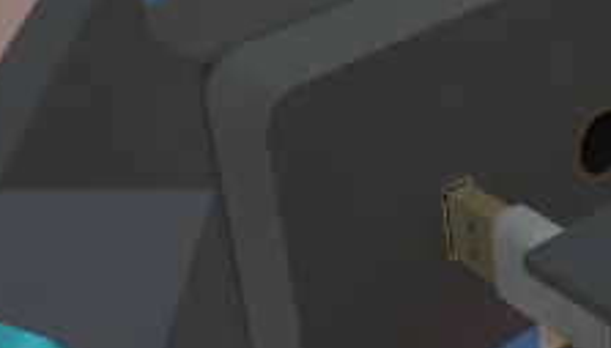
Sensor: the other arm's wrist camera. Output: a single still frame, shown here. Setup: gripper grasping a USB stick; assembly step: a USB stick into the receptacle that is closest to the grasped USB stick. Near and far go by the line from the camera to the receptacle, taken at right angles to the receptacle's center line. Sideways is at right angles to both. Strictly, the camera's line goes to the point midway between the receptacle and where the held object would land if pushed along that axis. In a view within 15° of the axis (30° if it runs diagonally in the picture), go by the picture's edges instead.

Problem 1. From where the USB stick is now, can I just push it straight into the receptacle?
Yes. It's lined up and straight, so push it straight in.
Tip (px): (460, 219)
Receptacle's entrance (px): (460, 219)
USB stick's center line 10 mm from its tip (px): (502, 245)
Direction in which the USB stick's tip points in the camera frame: [-0.65, -0.29, 0.70]

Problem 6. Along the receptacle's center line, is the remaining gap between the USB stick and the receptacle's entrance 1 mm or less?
Yes
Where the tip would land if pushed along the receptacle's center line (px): (460, 219)
